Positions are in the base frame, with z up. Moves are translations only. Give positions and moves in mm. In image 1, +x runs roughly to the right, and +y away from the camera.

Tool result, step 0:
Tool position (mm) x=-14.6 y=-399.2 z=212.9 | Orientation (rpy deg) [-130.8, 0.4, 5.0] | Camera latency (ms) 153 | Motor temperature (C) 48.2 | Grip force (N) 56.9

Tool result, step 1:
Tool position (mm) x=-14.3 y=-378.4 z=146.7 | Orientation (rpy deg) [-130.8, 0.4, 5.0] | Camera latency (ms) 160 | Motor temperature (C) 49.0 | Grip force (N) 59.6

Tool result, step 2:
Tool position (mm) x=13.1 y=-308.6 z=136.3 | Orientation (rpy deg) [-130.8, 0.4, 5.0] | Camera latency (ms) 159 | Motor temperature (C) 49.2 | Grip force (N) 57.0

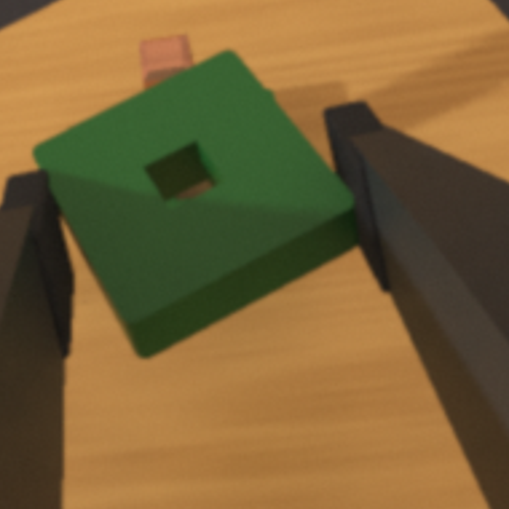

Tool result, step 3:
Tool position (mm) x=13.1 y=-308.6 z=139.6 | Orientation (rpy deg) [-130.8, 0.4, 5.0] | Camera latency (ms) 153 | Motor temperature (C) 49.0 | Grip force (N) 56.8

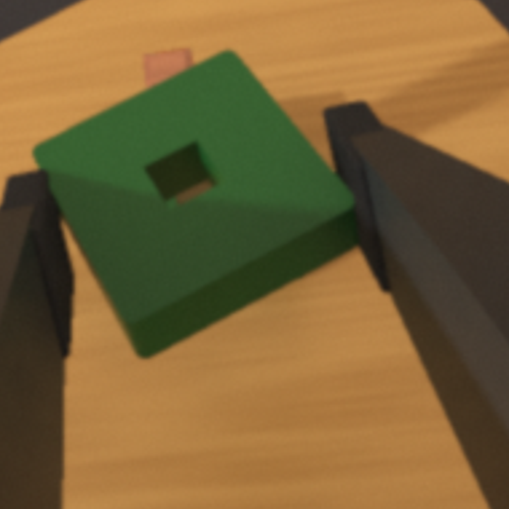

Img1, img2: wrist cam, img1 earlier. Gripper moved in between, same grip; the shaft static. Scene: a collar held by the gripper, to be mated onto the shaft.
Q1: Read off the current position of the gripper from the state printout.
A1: x=13.1 y=-308.6 z=139.6

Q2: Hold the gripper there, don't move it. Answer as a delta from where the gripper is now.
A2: x=0.0 y=0.0 z=0.0

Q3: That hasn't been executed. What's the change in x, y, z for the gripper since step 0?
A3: x=27.7 y=90.6 z=-73.3
